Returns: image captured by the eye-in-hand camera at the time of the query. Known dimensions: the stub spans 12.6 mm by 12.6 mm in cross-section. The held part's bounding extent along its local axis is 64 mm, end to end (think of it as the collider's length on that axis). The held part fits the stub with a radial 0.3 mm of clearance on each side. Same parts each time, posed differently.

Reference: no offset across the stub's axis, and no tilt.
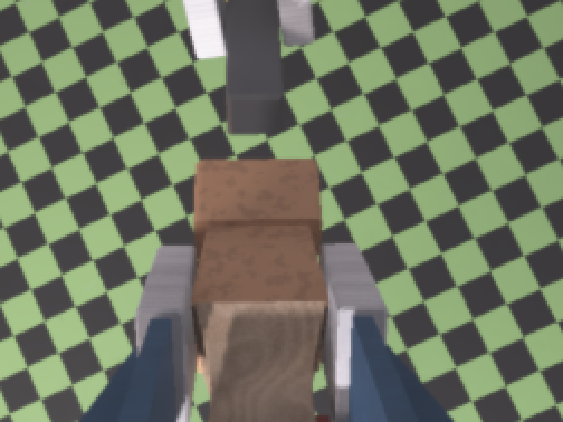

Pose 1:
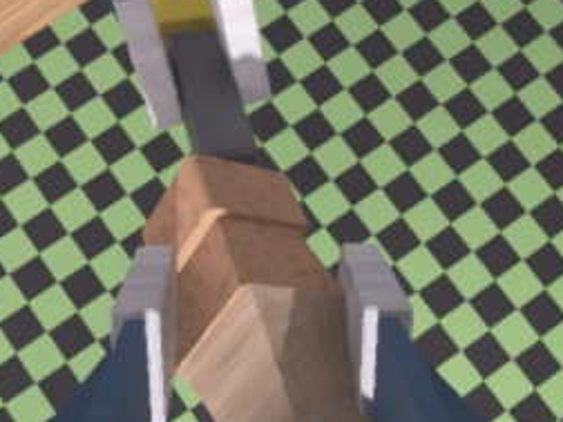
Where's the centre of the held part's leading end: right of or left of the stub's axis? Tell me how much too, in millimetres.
5 mm left

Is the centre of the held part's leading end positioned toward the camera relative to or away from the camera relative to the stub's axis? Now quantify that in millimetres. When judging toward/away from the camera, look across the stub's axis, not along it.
1 mm toward

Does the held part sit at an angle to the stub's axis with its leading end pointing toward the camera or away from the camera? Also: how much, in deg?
5.0° toward
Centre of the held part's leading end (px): (213, 204)
